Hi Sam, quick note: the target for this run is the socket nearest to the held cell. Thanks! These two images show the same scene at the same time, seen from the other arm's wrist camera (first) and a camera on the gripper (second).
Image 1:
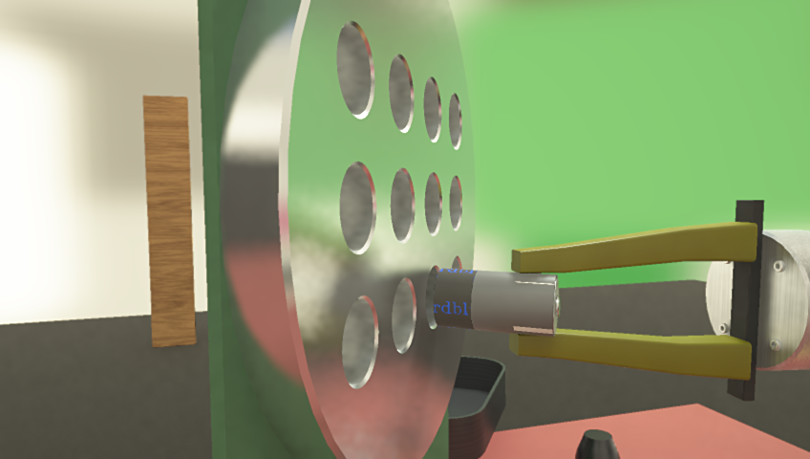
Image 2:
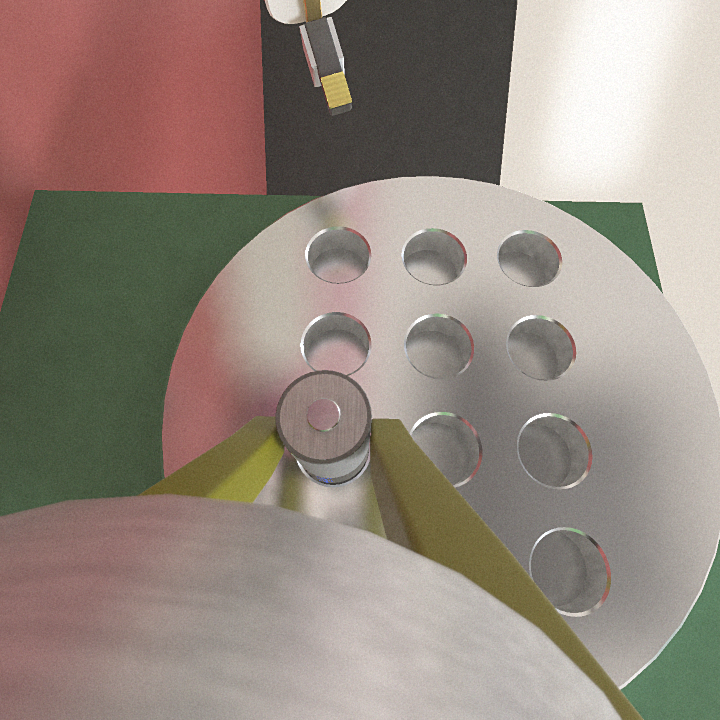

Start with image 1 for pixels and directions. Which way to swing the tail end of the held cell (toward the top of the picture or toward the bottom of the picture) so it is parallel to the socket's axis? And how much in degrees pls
up, 1.4 degrees
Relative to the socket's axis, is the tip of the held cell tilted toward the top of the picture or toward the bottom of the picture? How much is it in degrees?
up, 1.4 degrees
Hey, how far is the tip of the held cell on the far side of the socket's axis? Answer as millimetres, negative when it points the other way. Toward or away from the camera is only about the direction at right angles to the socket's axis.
0
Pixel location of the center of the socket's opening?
[434, 296]
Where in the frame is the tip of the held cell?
[440, 297]
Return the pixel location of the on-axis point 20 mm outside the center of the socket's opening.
[478, 299]
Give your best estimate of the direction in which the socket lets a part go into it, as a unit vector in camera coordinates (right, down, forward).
[-0.94, -0.01, 0.34]
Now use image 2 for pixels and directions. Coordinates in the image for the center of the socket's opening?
[333, 447]
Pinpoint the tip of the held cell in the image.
[333, 446]
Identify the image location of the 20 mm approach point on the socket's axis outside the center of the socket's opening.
[331, 438]
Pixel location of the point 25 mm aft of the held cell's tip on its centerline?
[329, 433]
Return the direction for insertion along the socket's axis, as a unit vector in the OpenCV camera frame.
[-0.02, 0.33, 0.94]
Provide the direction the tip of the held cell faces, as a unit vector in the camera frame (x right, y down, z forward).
[0.00, 0.34, 0.94]
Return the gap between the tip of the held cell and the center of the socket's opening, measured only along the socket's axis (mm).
3 mm
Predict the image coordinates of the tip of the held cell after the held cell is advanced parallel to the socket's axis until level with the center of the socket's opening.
[333, 447]
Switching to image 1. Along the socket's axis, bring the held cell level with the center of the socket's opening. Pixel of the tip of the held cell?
[434, 296]
